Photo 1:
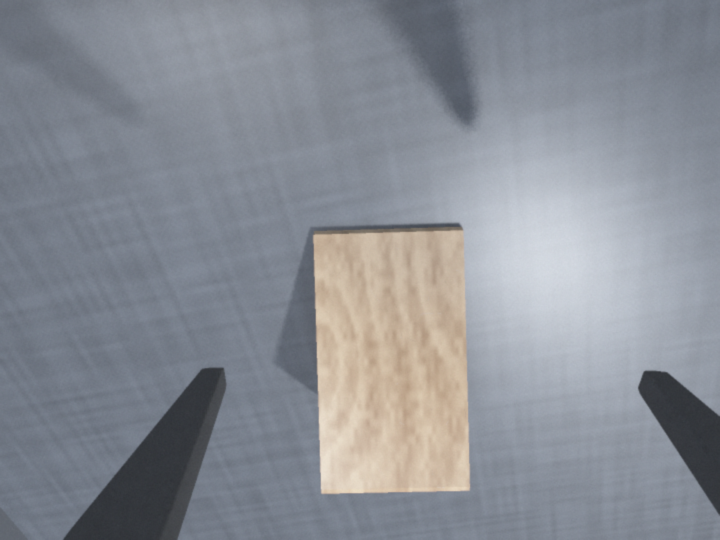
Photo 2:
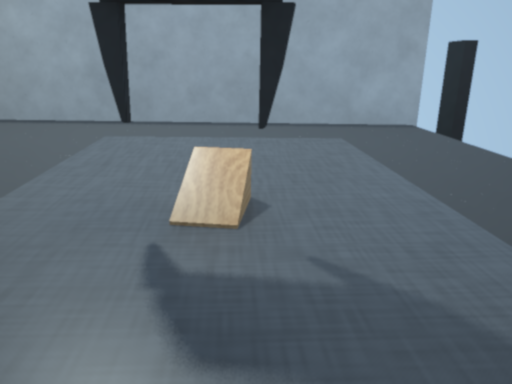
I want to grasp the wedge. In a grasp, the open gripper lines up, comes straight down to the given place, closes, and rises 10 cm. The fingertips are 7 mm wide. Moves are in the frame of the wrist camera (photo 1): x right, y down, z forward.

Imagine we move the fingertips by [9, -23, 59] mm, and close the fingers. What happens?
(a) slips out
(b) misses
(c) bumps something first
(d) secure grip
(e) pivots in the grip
b

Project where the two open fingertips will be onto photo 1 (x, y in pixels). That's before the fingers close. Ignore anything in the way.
[298, 273] and [575, 275]

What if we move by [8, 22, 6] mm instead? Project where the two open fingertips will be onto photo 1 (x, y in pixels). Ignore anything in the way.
[265, 462] and [661, 465]

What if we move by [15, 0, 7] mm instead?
[294, 371] and [687, 374]
